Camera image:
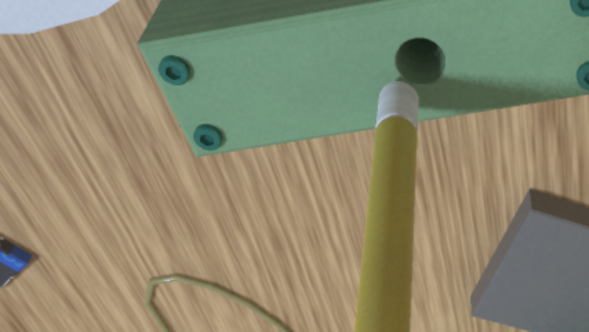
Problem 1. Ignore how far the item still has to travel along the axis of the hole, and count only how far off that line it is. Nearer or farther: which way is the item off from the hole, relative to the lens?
Farther
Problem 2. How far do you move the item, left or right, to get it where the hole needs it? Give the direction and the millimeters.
3.7 mm right
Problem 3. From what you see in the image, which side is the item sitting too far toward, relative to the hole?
The left
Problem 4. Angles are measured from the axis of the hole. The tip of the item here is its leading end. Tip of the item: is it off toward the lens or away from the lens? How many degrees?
Away from the lens, 2°
